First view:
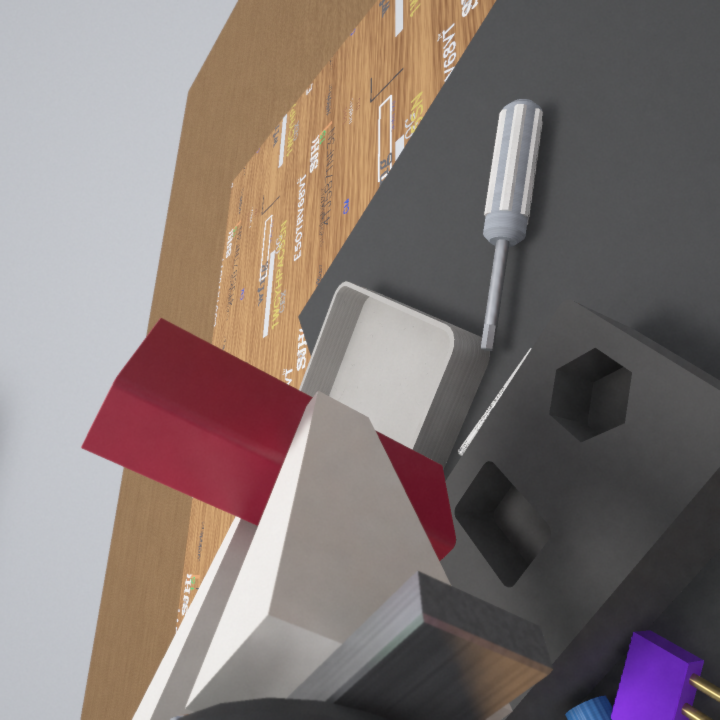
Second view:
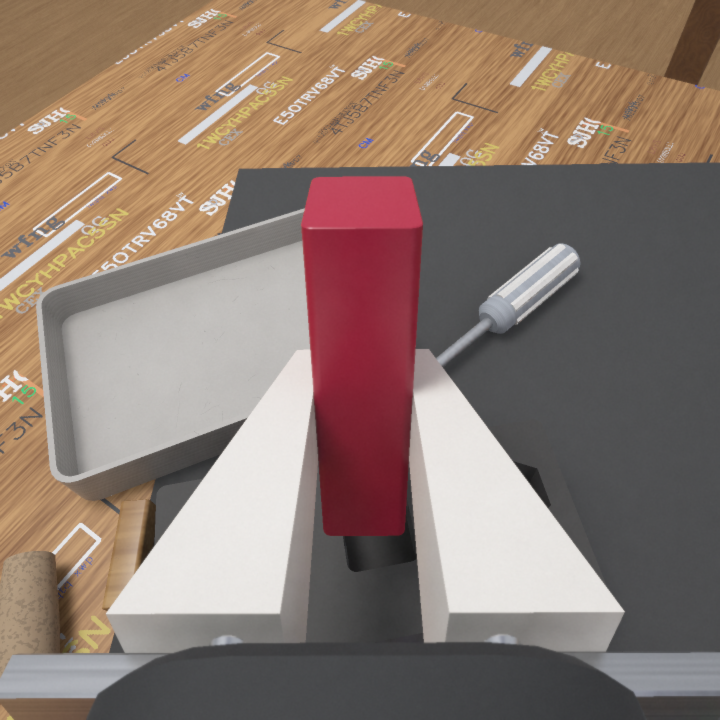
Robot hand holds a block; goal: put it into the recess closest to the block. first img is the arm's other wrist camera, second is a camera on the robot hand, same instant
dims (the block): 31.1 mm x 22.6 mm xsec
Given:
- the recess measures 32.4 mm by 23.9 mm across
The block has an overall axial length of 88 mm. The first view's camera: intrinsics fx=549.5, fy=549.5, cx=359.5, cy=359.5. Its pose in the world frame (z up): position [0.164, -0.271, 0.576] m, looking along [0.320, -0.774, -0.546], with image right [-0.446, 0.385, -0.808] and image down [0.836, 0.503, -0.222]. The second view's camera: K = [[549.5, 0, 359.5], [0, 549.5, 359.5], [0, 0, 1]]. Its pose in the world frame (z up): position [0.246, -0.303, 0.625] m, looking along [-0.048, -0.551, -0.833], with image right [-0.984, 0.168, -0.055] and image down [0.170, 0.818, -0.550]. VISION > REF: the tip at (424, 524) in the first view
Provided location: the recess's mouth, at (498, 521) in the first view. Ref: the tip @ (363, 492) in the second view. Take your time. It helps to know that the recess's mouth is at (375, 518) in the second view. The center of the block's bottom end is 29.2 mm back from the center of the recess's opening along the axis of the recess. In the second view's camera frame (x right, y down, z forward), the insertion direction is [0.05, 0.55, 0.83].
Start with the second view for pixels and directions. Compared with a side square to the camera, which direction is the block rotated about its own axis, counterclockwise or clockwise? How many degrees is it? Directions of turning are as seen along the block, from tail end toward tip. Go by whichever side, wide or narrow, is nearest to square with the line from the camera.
0°
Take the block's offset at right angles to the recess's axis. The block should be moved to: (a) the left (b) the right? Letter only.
b
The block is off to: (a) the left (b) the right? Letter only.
a
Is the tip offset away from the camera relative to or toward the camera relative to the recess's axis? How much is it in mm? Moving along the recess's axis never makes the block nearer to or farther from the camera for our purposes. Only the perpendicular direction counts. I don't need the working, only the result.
1 mm toward
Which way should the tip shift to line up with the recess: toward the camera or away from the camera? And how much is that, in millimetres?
1 mm away
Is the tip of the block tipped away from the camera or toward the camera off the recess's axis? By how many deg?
21° toward
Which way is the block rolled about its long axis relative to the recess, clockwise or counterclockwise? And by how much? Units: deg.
9° clockwise
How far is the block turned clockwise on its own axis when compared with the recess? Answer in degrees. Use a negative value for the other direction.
+9
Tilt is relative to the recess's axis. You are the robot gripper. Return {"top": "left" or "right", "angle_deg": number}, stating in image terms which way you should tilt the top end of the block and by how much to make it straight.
{"top": "left", "angle_deg": 5}
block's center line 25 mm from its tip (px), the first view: (348, 487)
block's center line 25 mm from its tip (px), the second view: (363, 429)
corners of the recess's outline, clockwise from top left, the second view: (334, 479), (400, 467), (420, 559), (348, 573)
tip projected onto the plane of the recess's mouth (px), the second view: (368, 522)
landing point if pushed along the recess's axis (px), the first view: (495, 530)
